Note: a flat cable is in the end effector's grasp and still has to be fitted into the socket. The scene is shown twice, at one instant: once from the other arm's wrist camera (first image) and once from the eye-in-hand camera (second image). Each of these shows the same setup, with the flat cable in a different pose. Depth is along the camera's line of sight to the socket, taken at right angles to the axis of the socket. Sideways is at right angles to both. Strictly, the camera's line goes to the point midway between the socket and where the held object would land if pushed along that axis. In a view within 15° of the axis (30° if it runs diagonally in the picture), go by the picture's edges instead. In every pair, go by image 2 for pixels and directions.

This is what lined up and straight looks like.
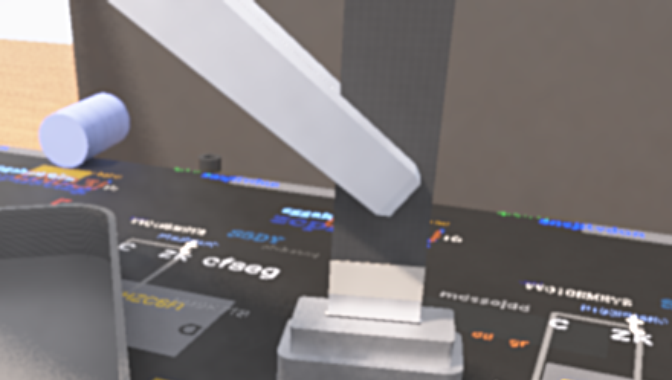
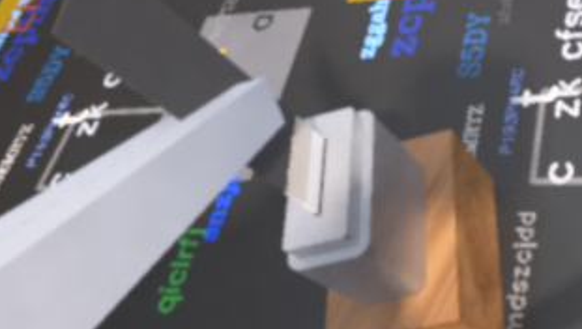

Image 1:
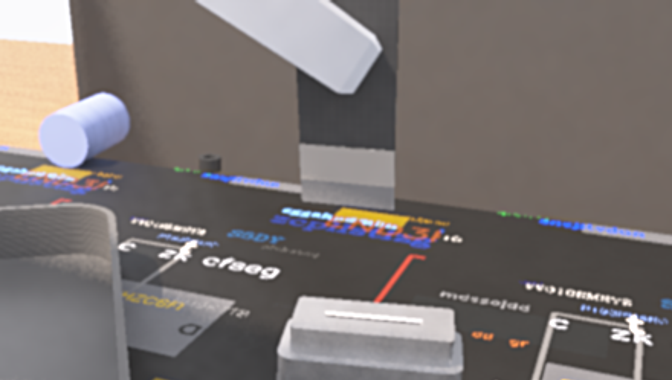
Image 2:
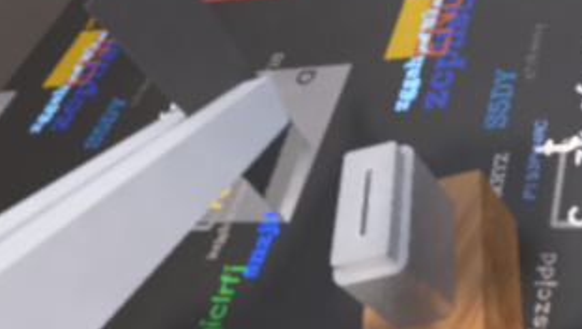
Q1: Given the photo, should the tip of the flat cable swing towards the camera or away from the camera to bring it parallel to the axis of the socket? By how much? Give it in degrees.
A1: towards, 8°
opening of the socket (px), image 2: [365, 200]

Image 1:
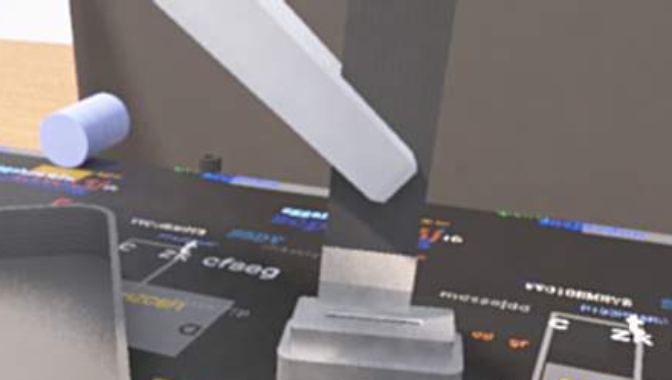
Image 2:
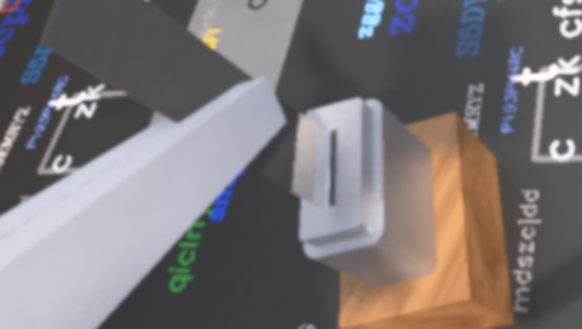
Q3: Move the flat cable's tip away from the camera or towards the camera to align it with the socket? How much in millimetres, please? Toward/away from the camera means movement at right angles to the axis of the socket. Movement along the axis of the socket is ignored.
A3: away, 1.3 mm
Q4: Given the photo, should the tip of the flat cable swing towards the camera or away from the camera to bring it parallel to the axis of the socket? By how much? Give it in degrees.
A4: away, 4°
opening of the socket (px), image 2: [331, 165]

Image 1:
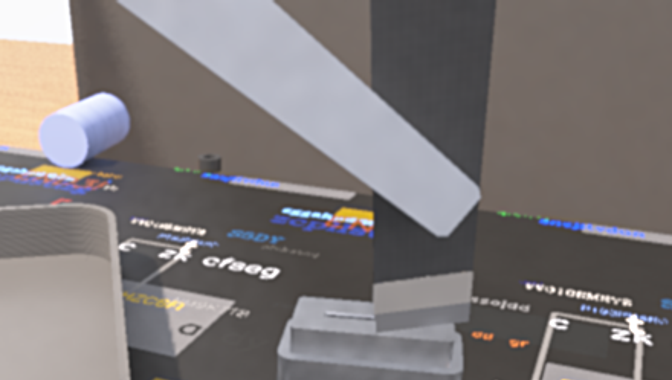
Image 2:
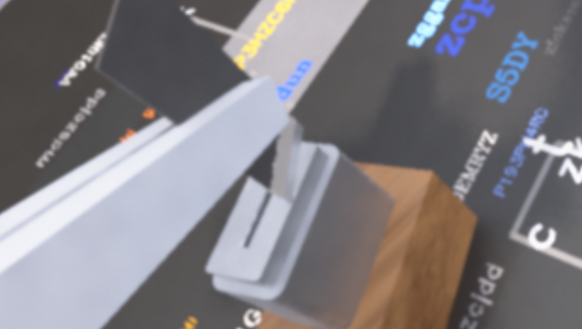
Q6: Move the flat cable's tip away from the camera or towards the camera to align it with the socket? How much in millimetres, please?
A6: away, 1.8 mm
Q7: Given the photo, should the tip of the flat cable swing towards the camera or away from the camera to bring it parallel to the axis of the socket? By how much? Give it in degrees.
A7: towards, 14°
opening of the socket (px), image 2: [263, 205]

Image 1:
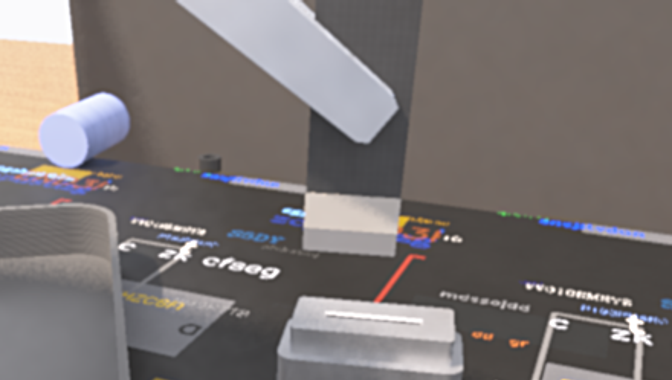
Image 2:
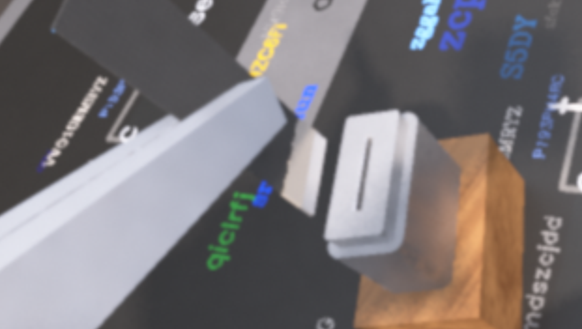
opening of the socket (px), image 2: [363, 172]
